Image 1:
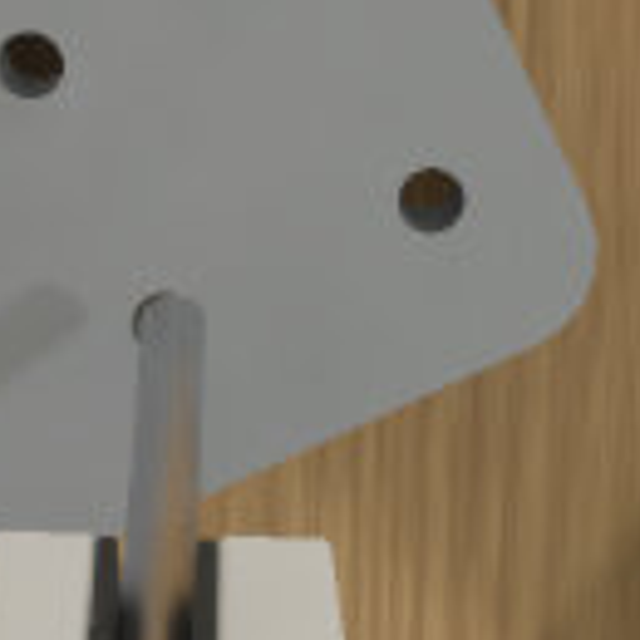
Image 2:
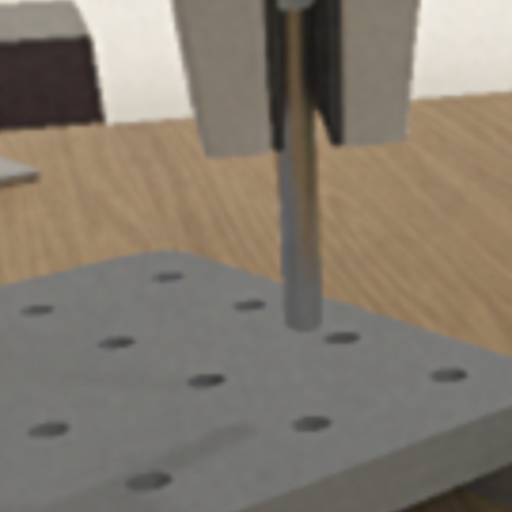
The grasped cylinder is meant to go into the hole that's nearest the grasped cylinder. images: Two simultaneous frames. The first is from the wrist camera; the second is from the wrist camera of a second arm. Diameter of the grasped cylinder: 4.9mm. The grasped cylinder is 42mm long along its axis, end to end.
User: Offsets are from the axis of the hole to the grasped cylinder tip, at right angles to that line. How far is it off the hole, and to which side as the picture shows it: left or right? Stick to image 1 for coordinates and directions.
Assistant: 1 mm to the right
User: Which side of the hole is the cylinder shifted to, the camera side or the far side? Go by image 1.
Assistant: The camera side, 4 mm.
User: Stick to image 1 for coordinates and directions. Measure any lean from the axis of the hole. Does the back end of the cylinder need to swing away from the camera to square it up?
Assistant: No
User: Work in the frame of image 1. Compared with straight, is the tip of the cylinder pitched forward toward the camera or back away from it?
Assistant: The tip is pitched forward toward the camera.
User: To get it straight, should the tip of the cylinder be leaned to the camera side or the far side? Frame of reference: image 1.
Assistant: Lean it 21° to the far side.
